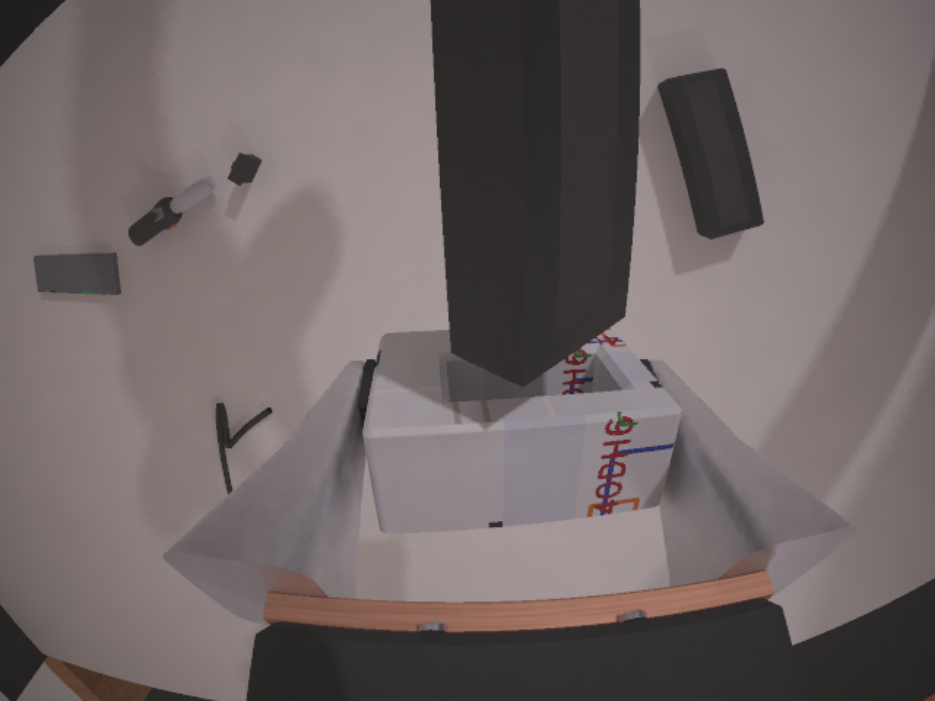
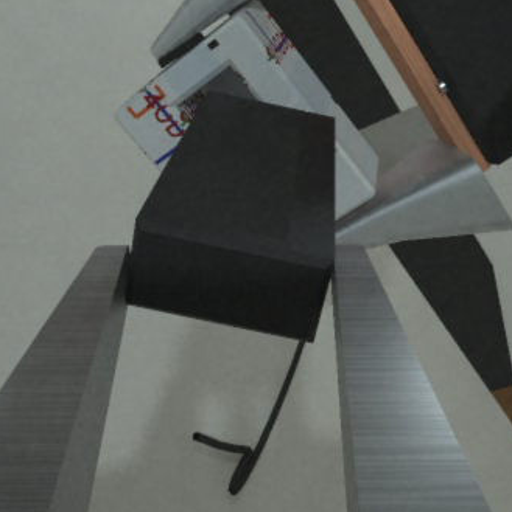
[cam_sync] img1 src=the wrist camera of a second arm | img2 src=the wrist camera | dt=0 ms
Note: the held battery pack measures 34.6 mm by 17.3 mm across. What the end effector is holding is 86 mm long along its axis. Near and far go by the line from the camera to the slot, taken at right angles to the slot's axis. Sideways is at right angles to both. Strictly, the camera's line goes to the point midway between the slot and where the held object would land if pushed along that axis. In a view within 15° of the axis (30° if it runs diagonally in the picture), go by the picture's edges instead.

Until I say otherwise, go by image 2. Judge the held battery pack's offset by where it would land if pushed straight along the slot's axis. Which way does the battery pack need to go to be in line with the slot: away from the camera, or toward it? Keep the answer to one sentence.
It needs to go away from the camera.
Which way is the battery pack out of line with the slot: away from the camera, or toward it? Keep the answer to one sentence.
It is out of line toward the camera.
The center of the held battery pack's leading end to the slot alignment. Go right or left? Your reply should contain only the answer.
Left
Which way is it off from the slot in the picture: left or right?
Right
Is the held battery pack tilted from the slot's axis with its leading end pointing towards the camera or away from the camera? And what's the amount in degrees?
Away, 3.8°
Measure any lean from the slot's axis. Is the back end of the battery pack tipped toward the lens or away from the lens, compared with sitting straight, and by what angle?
Toward the lens, 3.8°
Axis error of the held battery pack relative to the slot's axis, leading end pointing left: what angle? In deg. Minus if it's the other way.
3.7
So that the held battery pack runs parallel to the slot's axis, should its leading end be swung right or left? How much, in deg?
Right, 3.7°
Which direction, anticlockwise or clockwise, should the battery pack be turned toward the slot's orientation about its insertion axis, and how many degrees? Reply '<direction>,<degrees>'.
clockwise,40.3
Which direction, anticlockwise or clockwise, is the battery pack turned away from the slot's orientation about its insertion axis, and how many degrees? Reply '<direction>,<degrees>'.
anticlockwise,40.3
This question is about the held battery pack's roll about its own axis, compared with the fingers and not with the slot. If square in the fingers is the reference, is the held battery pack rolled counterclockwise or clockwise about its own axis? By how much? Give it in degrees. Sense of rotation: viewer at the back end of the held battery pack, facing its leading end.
Clockwise, 11.9°
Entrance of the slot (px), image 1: (531, 369)
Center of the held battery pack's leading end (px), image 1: (544, 339)
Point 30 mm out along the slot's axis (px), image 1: (535, 240)
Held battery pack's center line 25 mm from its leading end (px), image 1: (547, 216)
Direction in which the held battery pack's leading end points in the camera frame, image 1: [0.03, 0.87, 0.50]
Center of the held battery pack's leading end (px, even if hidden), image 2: (266, 132)
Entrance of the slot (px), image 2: (242, 139)
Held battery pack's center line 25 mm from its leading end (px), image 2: (258, 163)
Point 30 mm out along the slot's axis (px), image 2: (220, 179)
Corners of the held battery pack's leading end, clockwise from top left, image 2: (213, 94), (329, 119), (317, 168), (204, 144)
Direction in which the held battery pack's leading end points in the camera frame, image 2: [0.06, -0.40, 0.92]
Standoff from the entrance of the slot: 12.6 mm
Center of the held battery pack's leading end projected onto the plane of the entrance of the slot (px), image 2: (273, 117)
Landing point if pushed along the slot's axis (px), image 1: (542, 394)
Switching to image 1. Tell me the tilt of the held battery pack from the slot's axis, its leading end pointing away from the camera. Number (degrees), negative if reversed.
5.3
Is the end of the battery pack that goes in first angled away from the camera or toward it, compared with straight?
away
